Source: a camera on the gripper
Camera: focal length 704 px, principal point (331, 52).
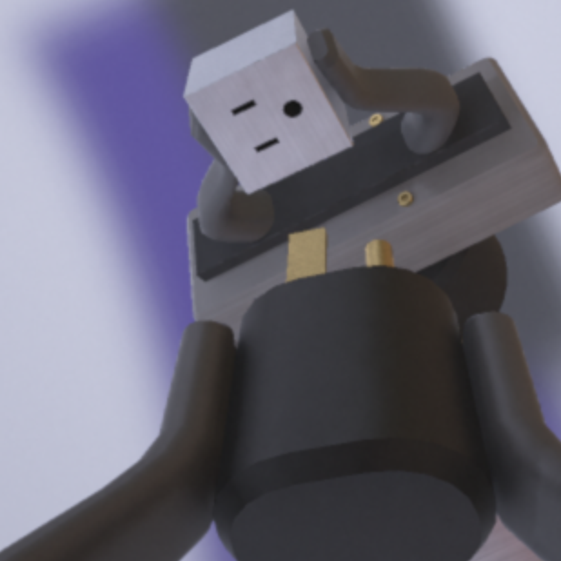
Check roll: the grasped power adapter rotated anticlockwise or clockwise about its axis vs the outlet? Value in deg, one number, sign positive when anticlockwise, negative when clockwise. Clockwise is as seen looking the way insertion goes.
-11.4
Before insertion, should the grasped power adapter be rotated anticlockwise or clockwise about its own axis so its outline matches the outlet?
Anticlockwise
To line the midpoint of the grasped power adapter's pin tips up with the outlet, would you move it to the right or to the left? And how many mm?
13.0 mm left
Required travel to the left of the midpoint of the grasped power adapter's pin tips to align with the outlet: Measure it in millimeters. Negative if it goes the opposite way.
13.0
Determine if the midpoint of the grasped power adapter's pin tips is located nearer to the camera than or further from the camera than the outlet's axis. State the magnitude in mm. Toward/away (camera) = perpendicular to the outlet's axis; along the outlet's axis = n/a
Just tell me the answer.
6.2 mm nearer
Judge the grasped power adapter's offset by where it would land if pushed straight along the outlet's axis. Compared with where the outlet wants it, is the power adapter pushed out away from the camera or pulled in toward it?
Pulled in
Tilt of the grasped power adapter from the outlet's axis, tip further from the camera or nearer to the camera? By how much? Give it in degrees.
2.2 degrees nearer
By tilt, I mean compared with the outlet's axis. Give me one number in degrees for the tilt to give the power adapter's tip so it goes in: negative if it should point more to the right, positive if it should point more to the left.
+4.6°
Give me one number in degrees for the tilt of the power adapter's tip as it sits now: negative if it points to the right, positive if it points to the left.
-4.6°
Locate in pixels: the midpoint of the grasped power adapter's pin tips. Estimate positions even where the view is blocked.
(346, 254)
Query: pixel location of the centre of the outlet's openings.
(272, 118)
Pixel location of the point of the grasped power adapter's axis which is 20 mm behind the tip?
(349, 346)
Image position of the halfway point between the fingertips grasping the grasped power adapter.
(349, 348)
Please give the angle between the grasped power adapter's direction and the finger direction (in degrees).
0.0
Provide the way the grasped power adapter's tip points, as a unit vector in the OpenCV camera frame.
[0.00, -0.43, 0.90]
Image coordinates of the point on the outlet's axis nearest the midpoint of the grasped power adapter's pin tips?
(275, 289)
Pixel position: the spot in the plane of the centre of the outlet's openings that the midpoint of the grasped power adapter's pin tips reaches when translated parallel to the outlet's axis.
(320, 92)
